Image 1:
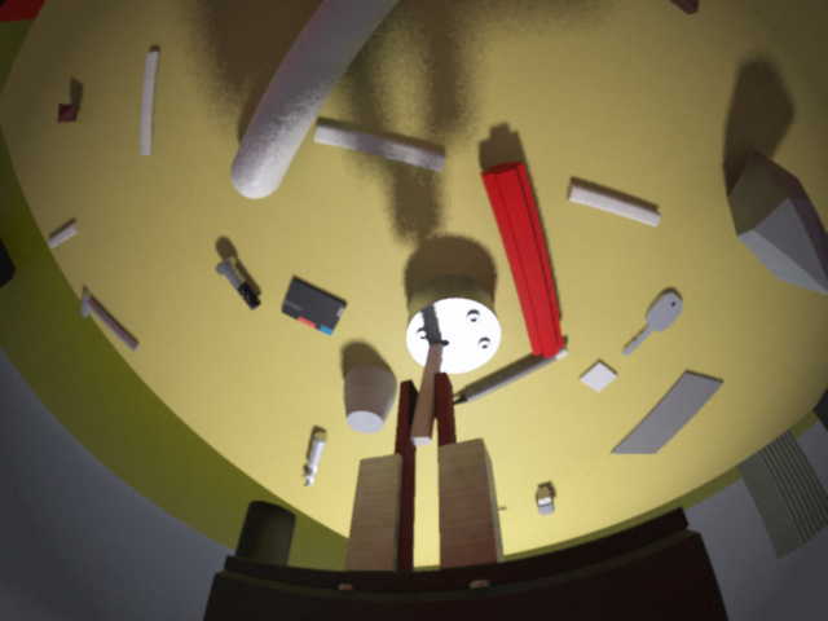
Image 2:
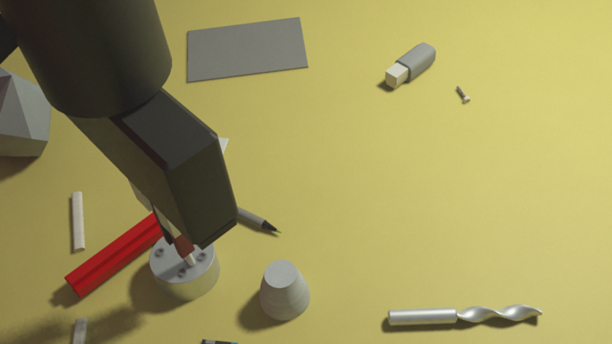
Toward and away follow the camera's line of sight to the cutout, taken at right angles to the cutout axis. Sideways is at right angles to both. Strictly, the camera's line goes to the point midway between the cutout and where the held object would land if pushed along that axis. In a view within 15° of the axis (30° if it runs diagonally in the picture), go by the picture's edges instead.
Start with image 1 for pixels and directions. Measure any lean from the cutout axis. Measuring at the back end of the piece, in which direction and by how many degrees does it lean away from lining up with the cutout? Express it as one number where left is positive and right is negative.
+7°

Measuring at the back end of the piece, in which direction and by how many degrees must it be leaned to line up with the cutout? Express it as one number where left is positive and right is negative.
-7°

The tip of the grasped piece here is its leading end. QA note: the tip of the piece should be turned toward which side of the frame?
Left

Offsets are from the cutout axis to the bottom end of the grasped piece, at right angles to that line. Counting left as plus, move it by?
-2.9 mm

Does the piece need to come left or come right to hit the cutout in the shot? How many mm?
Right, 2.9 mm

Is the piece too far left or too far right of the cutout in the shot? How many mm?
Left, 2.9 mm

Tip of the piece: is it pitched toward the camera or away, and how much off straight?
Away, 4°
